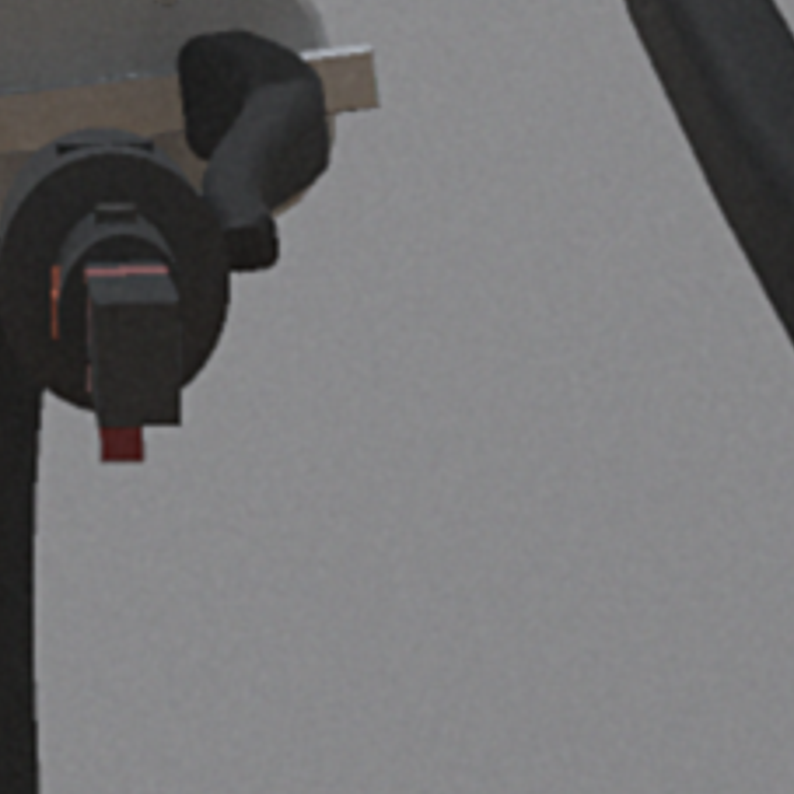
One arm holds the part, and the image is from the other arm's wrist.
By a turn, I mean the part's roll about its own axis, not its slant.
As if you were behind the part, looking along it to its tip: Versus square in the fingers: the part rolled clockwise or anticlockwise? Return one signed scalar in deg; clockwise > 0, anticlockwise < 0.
-6
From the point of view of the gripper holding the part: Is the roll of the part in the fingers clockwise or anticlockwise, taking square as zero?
Anticlockwise
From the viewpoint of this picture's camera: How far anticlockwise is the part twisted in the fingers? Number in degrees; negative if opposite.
-6
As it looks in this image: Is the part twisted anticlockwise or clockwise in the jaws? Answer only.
Clockwise
